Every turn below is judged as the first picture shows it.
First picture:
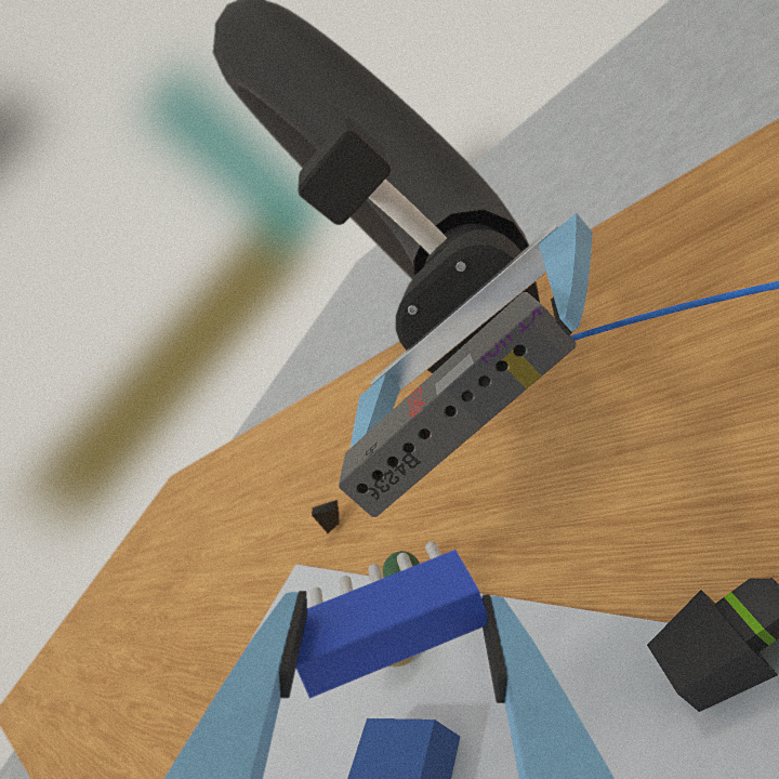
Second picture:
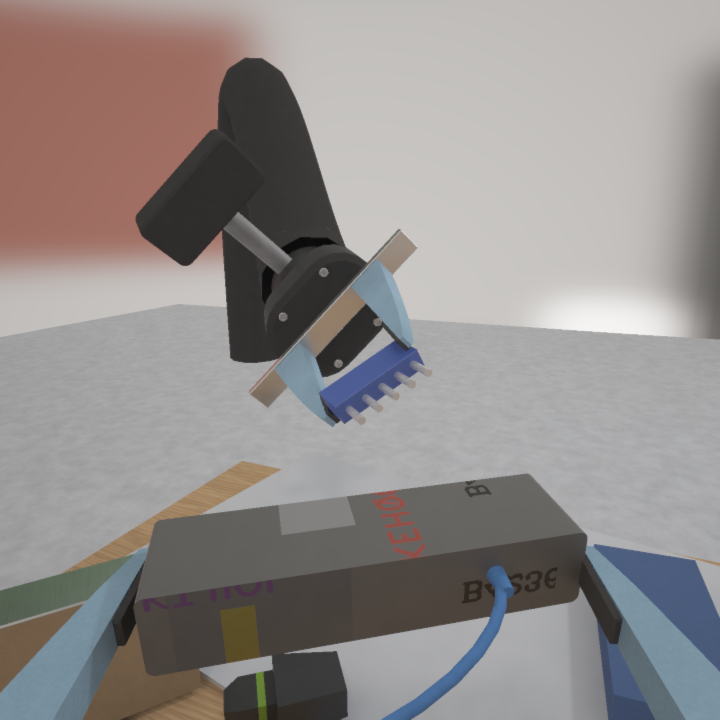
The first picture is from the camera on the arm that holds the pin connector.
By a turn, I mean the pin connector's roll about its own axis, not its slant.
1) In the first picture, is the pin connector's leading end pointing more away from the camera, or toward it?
Away
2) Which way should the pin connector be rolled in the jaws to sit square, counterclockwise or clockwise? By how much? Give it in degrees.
19° clockwise
